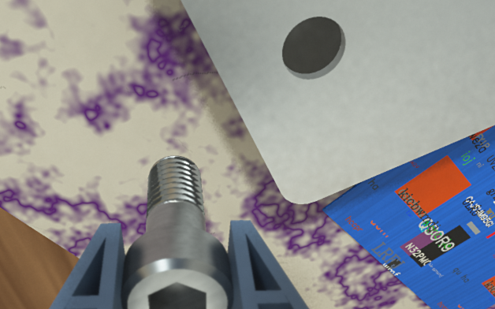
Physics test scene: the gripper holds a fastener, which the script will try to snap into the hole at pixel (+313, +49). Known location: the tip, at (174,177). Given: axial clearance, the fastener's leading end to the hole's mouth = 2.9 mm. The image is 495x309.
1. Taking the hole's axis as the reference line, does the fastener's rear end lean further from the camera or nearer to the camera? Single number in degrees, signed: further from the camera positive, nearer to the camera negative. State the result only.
-2.0

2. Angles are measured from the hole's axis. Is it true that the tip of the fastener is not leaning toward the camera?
Yes

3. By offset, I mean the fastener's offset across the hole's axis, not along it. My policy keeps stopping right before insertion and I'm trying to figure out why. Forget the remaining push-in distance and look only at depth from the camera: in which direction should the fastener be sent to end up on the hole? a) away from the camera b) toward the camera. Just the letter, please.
b

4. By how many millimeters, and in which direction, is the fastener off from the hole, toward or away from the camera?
18 mm away from the camera

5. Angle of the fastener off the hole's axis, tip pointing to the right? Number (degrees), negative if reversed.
0.4
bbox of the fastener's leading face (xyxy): [148, 154, 200, 198]
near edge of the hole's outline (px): (308,18)
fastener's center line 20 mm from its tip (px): (176,233)
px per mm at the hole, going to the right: 5.3
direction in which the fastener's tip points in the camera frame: [-0.04, -0.61, 0.79]
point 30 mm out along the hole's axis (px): (362,123)
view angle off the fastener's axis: 32.7 degrees
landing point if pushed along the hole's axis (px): (174,169)
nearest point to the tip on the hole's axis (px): (317,54)
